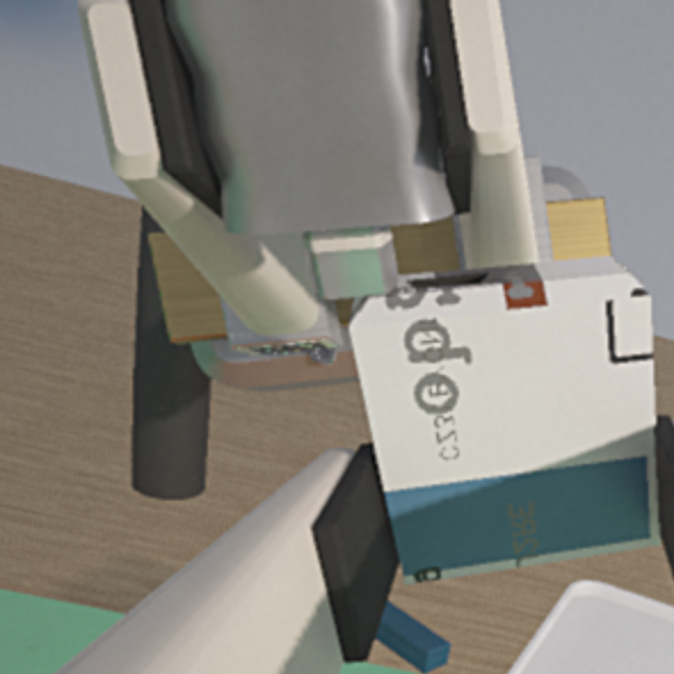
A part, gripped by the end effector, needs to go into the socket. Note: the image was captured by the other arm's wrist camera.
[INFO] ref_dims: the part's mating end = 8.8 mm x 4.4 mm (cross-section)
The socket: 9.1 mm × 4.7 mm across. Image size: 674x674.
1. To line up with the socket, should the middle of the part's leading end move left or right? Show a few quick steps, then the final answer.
Tip at (356, 291), socket at (448, 281)
Gap along the axis ≈ 0.2 mm
Pushed straight in, it lands at (356, 293)
Its miss has a component of 92.1 px left
Scale that way ≈ 9.61 px/mm
Offset = 92.1 / 9.61 = 9.6 mm
Answer: Right

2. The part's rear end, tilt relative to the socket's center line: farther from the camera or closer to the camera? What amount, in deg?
Closer, 1°

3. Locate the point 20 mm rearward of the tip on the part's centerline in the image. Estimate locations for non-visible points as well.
(313, 75)
